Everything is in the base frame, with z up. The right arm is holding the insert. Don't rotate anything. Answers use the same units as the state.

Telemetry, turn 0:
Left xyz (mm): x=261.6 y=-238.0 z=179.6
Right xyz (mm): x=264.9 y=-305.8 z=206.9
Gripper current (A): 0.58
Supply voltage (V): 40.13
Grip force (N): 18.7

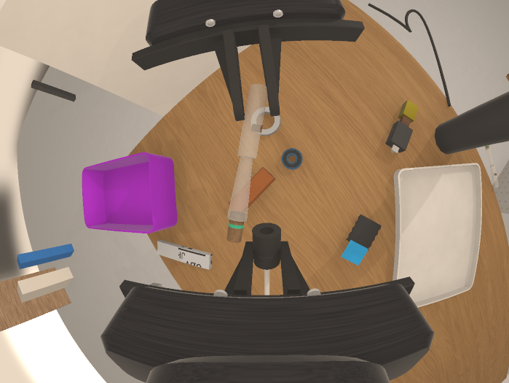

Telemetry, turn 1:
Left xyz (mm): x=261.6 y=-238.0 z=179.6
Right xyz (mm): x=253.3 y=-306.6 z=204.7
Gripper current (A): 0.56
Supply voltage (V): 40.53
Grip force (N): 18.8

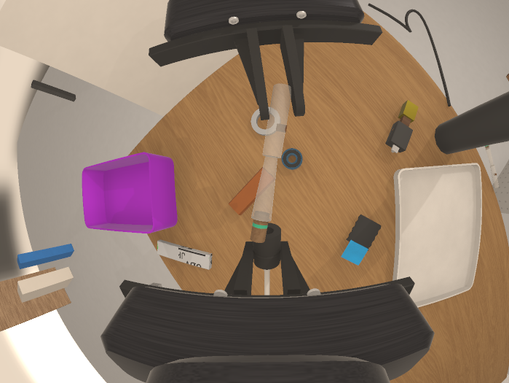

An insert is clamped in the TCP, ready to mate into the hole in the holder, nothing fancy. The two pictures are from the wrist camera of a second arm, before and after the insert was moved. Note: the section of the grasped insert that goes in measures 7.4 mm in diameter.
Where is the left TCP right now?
x=261.6 y=-238.0 z=179.6
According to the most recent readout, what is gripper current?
0.56 A
